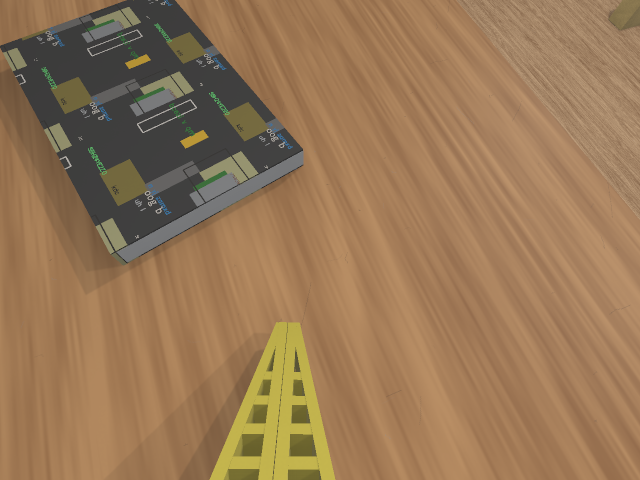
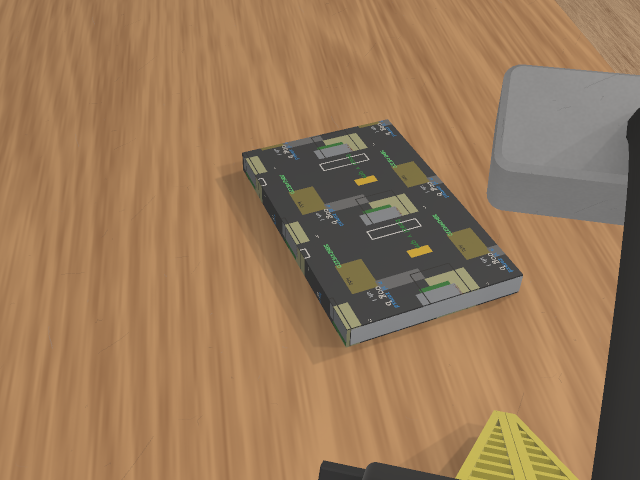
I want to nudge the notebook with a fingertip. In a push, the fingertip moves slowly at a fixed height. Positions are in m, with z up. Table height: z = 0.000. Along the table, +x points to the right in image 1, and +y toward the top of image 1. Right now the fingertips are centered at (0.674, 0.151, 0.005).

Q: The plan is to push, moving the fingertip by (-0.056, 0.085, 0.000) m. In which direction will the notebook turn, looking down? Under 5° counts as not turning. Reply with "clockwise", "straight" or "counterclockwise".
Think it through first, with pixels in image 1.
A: The push goes from (288, 332) to (176, 152).
In image 1, it goes mostly up.
The center of mass is at (146, 103).
The push's line passes through the center of mass.
Pushing up, through the center of mass, slides it with almost no turn.
Answer: straight
